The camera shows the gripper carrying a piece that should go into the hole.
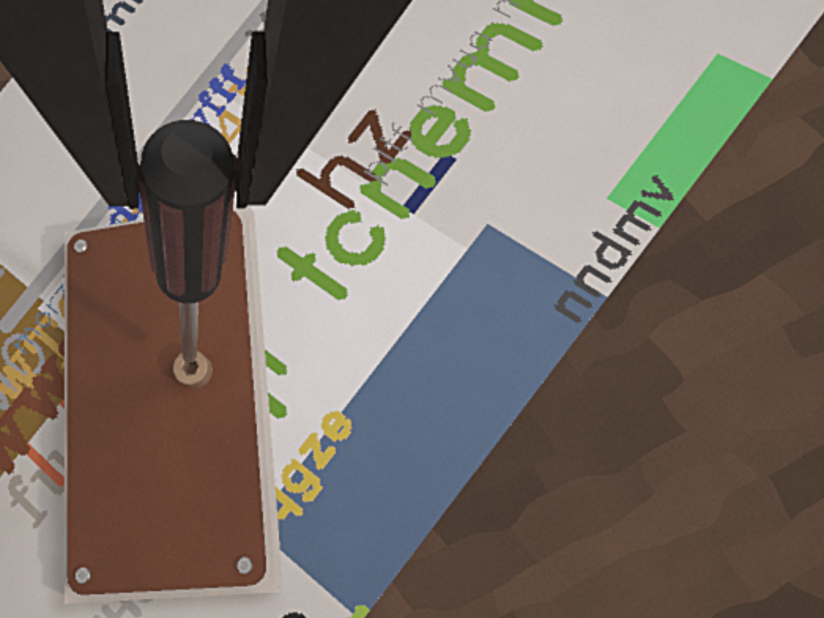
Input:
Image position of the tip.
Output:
(189, 356)

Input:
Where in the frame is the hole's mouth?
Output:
(189, 366)

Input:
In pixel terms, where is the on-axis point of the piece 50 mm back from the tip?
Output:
(188, 311)

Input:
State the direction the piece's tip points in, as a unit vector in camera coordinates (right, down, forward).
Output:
[-0.03, 0.28, 0.96]

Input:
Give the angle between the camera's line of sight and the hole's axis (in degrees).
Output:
21 deg

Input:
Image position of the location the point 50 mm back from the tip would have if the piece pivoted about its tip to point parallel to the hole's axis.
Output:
(125, 310)

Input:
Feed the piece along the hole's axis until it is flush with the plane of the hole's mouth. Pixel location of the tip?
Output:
(201, 365)

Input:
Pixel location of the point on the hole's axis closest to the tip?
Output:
(177, 358)

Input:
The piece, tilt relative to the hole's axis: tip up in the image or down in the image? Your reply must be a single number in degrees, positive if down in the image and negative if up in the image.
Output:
-1

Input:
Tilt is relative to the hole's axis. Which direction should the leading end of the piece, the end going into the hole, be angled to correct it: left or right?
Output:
right

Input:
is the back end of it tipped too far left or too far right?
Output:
right

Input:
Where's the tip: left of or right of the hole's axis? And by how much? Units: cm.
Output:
right, 0.36 cm

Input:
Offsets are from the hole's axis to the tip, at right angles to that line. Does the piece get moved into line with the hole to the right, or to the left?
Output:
left
